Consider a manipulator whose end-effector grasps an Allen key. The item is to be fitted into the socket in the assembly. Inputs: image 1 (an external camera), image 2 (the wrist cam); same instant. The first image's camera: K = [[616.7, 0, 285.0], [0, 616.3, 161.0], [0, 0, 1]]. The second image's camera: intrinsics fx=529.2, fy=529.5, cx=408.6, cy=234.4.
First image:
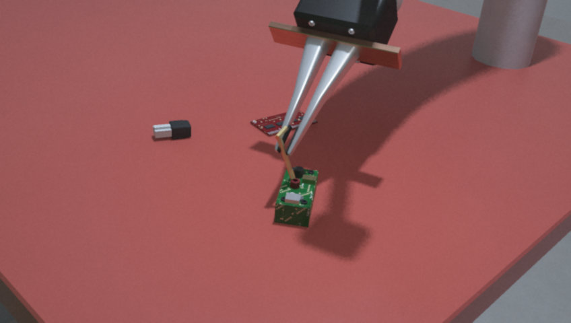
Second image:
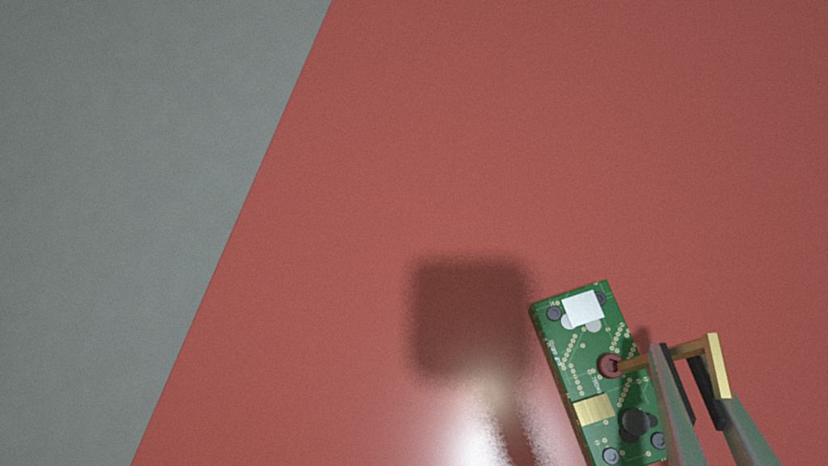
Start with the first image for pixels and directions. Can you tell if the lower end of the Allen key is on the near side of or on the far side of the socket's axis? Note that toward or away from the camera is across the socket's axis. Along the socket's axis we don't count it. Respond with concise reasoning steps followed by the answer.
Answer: The first image: leading end at [292, 178], socket at [295, 180]
The second image: leading end at [622, 367], socket at [612, 365]
Let g be the gap along the axis, d the offset away from the first image's camera, and s the offset to the right in the first image
s ≈ -2.0 mm
In the first image it looks 1.4 mm out along the axis: 0.86 g + 0.52 d = 1.4
In the second image it looks 1.1 mm across the axis (down is positive): 0.99 d + 0.16 s = 1.1
Solving: g = 0.8 mm, d = 1.4 mm
Final answer: Far side
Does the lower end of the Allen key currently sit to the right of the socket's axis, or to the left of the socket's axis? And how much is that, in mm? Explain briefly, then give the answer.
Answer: Leading end at [292, 178], socket at [295, 180]
Gap along the axis ≈ 0.8 mm
Pushed straight in, it lands at [292, 179]
Its miss has a component of 2.7 px left
Scale that way ≈ 1.3 px/mm
Offset = 2.7 / 1.3 = 2.1 mm
Final answer: 2.1 mm left
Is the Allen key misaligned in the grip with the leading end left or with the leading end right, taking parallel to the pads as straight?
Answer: Right
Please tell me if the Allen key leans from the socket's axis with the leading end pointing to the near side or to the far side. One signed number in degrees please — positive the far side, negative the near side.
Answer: -2
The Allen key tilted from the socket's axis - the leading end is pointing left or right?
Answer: Right
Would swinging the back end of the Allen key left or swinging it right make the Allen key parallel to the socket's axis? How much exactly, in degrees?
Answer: 22° right
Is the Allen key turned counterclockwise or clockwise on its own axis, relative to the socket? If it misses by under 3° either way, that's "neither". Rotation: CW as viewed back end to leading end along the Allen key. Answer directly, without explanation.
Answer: Clockwise
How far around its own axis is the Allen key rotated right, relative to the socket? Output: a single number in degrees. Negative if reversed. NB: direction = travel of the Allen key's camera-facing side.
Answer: -18
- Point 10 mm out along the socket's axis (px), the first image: [296, 169]
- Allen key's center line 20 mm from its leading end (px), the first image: [285, 155]
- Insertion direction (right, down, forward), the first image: [-0.08, 0.87, 0.49]
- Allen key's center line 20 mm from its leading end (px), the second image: [665, 355]
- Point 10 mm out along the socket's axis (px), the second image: [620, 363]
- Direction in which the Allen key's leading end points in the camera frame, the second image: [-0.23, 0.38, 0.89]
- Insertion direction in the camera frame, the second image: [0.14, 0.29, 0.95]
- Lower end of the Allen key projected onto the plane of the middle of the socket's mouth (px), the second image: [621, 367]
